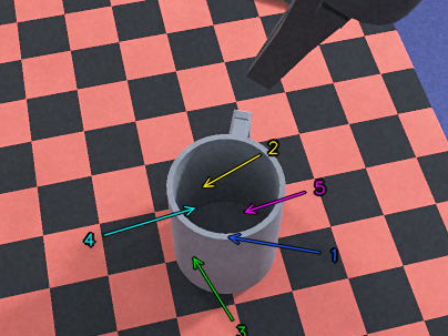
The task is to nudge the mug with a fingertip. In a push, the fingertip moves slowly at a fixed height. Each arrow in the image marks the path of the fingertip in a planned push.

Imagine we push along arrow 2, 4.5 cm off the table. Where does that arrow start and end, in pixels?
From (260, 155) to (204, 186)

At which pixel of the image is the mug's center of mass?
(227, 212)

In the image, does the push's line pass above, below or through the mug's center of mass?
Above it

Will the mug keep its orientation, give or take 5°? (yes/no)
no
